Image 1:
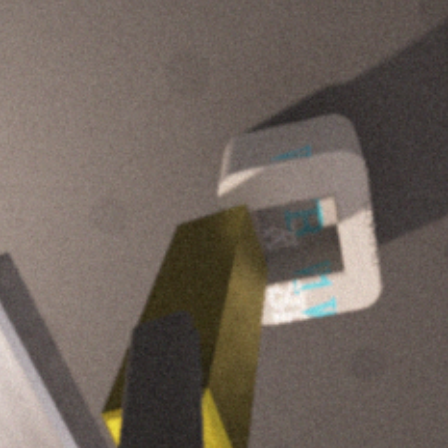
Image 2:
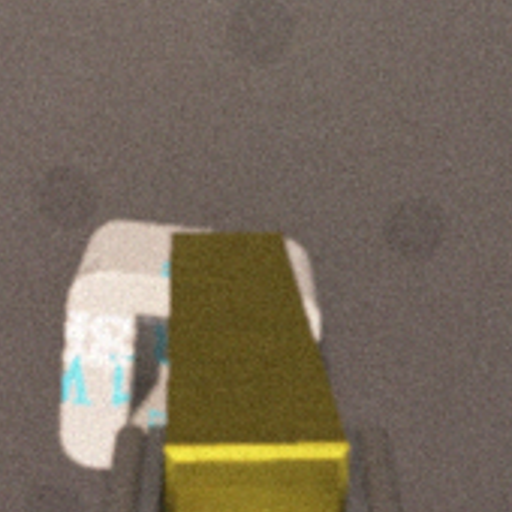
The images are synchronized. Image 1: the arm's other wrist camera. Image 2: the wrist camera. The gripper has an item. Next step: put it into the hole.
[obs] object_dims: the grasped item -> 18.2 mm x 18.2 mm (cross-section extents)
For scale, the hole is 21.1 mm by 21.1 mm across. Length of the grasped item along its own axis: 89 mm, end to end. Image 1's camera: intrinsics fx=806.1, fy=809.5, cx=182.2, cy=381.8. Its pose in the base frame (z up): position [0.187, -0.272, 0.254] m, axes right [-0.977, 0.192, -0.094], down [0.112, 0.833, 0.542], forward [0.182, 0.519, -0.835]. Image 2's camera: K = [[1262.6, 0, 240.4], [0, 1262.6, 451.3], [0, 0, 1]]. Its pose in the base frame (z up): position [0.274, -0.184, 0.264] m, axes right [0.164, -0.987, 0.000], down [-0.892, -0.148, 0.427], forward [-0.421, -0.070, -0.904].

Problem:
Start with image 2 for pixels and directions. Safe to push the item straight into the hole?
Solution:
No. Tilt the item's back end 2.5 deg left, pivoting on its tip. Twist it 6.3 deg clockwise, as seen from its back end. Move the item 5 mm left and 18 mm farther from the camera. Then guide it straight in.
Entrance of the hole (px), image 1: [298, 243]
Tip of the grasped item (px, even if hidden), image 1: [223, 245]
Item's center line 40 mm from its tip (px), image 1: [206, 315]
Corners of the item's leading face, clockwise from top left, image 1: [182, 225], [243, 206], [263, 265], [204, 282]
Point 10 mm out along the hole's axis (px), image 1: [299, 259]
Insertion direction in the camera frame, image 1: [0.09, -0.54, 0.84]
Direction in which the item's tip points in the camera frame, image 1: [0.13, -0.51, 0.85]
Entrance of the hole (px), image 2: [191, 379]
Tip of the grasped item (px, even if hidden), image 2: [226, 284]
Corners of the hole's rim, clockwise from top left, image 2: [135, 315], [258, 328], [244, 440], [126, 428]
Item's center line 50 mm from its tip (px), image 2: [239, 392]
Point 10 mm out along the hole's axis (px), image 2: [188, 402]
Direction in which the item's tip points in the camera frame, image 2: [-0.05, -0.40, 0.91]
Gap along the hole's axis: 2 mm
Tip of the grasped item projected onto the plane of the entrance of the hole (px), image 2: [226, 280]
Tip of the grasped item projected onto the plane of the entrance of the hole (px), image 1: [223, 242]
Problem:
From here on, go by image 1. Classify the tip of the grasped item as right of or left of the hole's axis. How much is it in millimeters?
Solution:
Left, 19 mm
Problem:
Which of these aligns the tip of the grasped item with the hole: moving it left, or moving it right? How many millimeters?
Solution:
Right, 19 mm
